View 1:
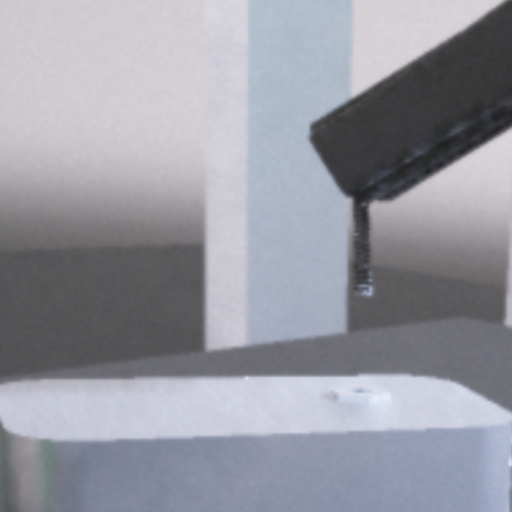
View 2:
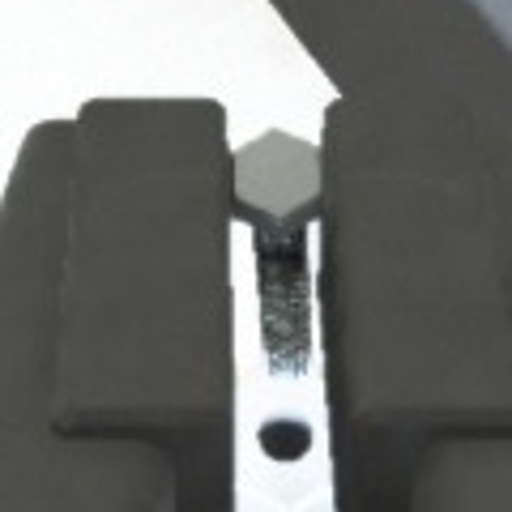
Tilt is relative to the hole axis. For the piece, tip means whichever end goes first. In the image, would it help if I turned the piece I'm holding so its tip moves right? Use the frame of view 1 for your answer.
No
